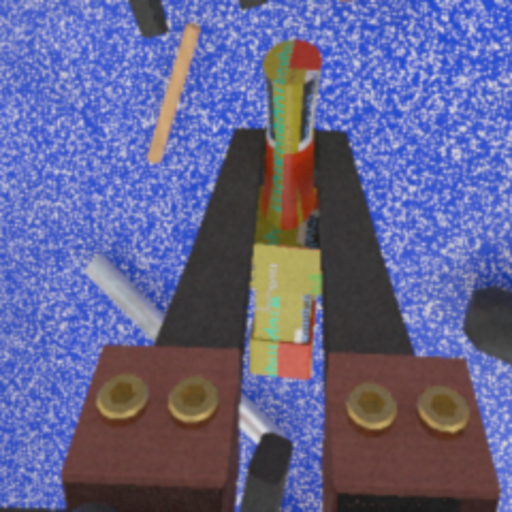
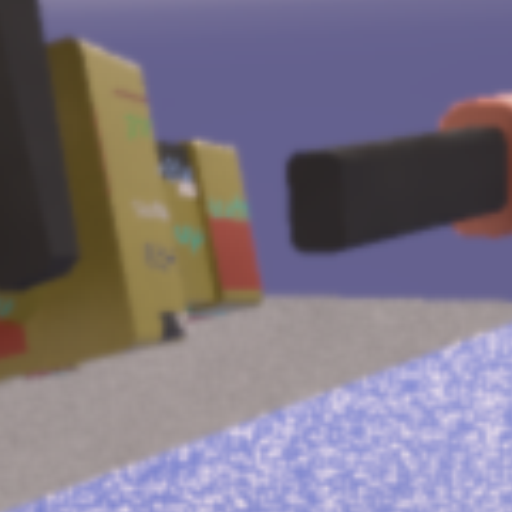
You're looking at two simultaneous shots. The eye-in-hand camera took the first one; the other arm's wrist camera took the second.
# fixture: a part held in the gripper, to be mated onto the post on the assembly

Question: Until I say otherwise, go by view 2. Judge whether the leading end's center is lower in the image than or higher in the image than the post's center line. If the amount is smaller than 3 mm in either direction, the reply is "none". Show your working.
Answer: Leading end at [200, 238], post at [315, 202]
Gap along the axis ≈ 31.4 mm
Pushed straight on, it lands at [331, 211]
Its miss has a component of 11.2 px toward the bottom of the picture
Scale that way ≈ 7.58 px/mm
Offset = 11.2 / 7.58 = 1.5 mm
Final answer: none
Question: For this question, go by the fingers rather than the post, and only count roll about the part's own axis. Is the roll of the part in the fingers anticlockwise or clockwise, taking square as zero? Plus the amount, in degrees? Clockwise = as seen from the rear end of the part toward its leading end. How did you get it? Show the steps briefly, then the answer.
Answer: Across its leading end, its midline runs from [185, 160] to [215, 316]
Square in the fingers, that would run from [180, 162] to [220, 315]
So it's rolled about 5° clockwise
Final answer: clockwise, 5°
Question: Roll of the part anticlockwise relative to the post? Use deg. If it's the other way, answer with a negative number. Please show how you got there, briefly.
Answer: Across its leading end, its midline runs from [185, 160] to [215, 316]
Matched to the post, that would run from [201, 157] to [199, 318]
So it's rolled about 13° anticlockwise
Final answer: 13
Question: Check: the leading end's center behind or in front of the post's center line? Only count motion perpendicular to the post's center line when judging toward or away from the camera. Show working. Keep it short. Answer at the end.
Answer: View 2: leading end at [200, 238], post at [315, 202]
View 1: leading end at [284, 343], post at [271, 457]
Let g be the gap along the axis, d the offset away from view 2's camera, and s the offset downward in view 2
s ≈ 1.5 mm
In view 2 it looks 14.2 mm out along the axis: 0.51 g + 0.86 d - 0.01 s = 14.2
In view 1 it looks 22.3 mm out along the axis: 0.68 g + 0.74 s = 22.3
Solving: g = 31.2 mm, d = -2.0 mm
Final answer: in front
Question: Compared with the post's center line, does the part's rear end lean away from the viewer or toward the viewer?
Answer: toward
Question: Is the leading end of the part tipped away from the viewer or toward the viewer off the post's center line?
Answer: away
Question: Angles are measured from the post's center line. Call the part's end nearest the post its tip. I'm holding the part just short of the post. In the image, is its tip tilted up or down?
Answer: Down
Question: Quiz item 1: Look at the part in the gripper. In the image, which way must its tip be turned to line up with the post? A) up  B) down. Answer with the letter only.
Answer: A
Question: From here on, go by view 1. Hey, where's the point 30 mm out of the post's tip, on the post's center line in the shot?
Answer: [291, 354]
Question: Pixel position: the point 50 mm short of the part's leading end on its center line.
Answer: [289, 161]
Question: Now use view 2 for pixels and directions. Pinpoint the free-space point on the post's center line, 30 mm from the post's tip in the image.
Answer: [189, 227]
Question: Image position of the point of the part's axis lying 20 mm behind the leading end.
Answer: [112, 230]
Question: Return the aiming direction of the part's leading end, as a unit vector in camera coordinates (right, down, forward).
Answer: [0.42, -0.08, 0.90]
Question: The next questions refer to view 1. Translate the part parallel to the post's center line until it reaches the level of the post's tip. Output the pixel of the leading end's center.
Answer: [263, 449]
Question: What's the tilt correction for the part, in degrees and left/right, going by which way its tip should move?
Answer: 7° left
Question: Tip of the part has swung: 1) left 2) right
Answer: 2
